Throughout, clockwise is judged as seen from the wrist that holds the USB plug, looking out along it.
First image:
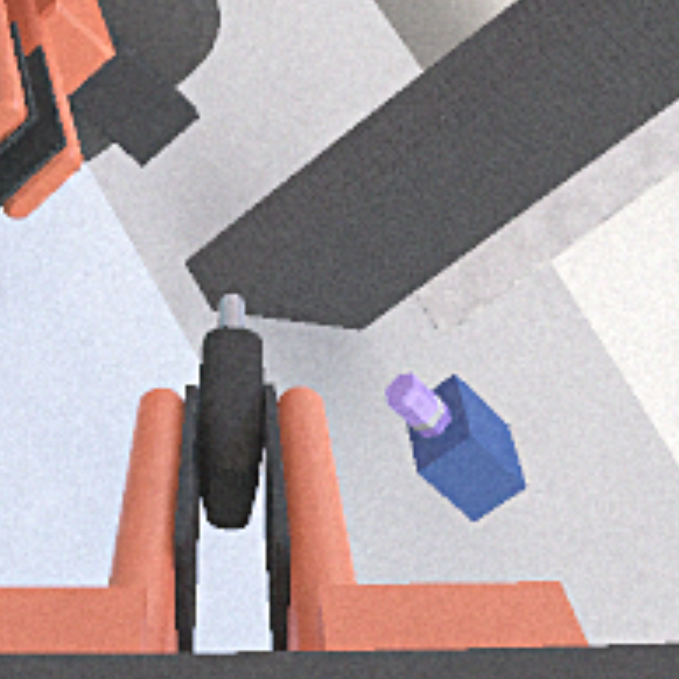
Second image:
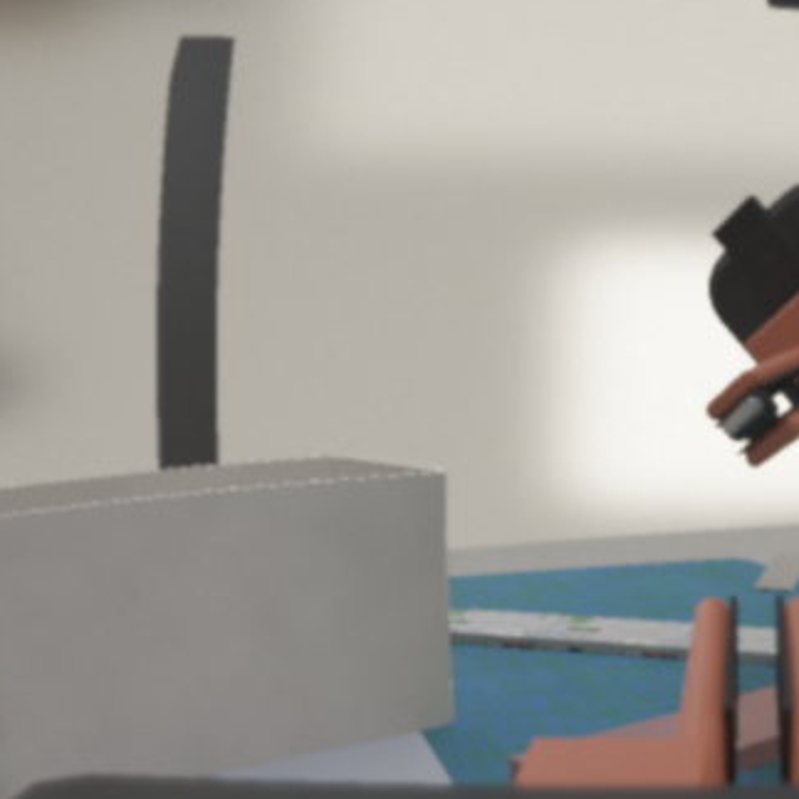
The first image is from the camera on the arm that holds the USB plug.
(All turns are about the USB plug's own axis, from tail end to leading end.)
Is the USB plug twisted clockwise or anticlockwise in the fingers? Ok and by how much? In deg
5 deg clockwise
